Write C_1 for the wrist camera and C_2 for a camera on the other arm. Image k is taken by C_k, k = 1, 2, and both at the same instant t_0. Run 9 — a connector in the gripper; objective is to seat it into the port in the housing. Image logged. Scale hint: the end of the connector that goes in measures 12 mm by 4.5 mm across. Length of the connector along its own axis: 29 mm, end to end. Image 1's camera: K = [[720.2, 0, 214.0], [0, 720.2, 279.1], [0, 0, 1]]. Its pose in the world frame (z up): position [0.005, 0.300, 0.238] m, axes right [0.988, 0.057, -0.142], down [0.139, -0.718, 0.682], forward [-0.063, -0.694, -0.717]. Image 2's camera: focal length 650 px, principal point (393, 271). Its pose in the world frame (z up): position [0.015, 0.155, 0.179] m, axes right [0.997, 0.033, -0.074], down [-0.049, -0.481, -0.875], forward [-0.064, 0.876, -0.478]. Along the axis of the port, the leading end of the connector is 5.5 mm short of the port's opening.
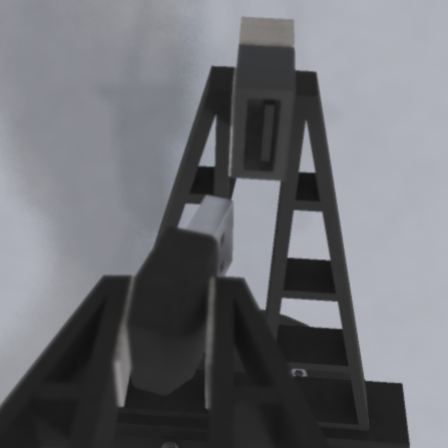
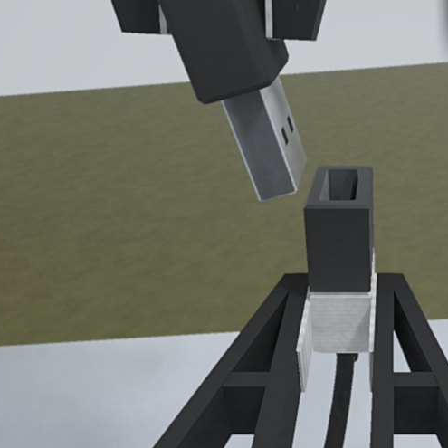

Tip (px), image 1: (219, 228)
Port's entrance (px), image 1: (261, 136)
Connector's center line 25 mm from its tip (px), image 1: (159, 339)
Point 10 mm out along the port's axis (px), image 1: (259, 175)
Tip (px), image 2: (285, 180)
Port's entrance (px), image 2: (340, 184)
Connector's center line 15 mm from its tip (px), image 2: (239, 53)
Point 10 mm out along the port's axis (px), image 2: (337, 113)
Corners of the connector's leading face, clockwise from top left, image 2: (274, 169), (307, 160), (298, 192), (259, 203)
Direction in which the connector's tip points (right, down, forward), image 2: [0.26, 0.86, 0.44]
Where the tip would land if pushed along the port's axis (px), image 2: (288, 222)
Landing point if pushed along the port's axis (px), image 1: (222, 206)

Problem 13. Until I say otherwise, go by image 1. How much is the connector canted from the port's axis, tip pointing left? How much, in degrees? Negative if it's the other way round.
-15

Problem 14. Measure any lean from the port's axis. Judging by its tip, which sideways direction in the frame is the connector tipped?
Right

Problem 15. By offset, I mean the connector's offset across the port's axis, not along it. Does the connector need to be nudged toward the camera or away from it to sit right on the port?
Toward it

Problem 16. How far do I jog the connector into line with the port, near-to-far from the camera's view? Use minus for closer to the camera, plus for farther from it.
-14 mm

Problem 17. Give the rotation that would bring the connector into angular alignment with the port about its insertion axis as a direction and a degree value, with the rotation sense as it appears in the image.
clockwise 2 deg

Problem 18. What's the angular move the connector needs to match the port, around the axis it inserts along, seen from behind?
2 degrees clockwise

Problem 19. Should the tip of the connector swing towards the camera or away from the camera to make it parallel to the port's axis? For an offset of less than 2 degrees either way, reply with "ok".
ok

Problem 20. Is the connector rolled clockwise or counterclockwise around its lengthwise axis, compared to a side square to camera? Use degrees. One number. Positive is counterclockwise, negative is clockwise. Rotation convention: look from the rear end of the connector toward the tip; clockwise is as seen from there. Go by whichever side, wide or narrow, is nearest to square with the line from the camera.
22

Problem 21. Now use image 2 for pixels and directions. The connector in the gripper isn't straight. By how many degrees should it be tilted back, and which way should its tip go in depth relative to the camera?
3°, tip away from the camera

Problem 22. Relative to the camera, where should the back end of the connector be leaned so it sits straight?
Toward the camera
